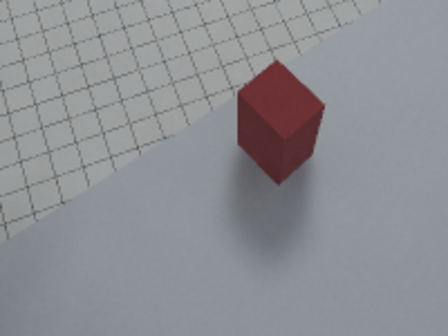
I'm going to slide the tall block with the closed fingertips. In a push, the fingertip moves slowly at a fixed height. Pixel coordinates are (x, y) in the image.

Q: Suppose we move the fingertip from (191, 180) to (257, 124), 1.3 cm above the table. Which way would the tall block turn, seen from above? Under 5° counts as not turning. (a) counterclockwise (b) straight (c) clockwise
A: c
